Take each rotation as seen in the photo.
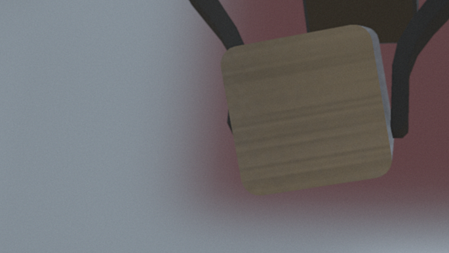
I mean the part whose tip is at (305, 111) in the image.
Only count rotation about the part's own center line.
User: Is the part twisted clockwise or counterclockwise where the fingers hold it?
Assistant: Counterclockwise
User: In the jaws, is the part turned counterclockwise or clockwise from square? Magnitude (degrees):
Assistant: Counterclockwise, 9 deg
